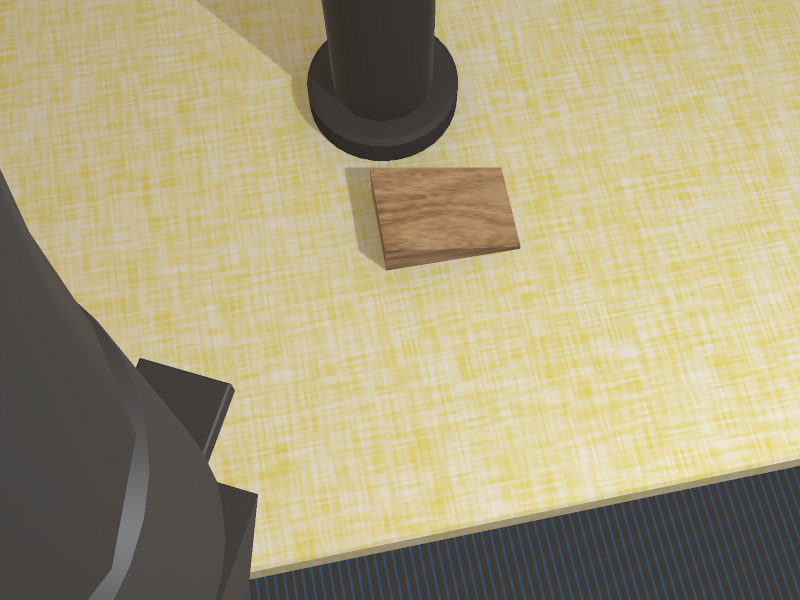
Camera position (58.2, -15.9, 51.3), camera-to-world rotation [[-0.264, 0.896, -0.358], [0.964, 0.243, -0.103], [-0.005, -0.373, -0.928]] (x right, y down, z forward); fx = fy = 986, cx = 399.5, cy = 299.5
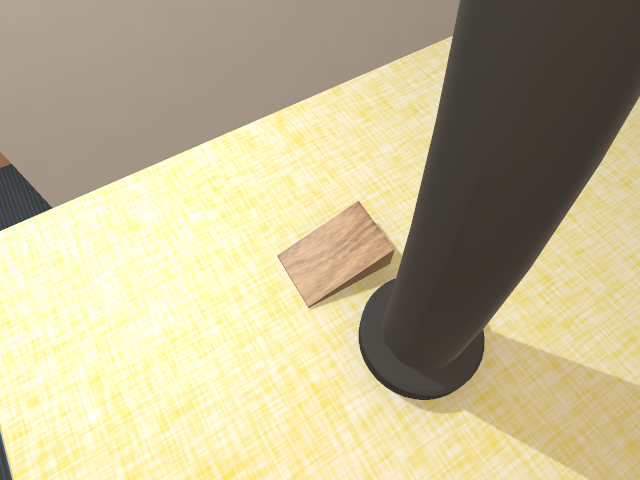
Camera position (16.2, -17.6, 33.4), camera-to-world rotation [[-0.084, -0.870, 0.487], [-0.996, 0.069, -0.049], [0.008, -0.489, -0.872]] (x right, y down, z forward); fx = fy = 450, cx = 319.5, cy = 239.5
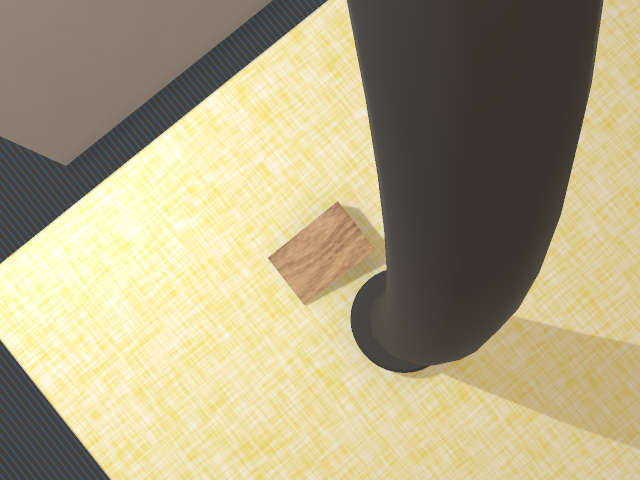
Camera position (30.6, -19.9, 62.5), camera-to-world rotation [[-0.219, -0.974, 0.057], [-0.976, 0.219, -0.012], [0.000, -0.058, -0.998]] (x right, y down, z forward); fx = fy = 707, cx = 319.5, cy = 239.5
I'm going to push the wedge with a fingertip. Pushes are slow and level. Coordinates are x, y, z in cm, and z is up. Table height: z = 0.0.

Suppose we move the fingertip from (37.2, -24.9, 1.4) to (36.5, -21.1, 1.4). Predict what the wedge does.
It slides, and turns counterclockwise by about 35° (seen from above).
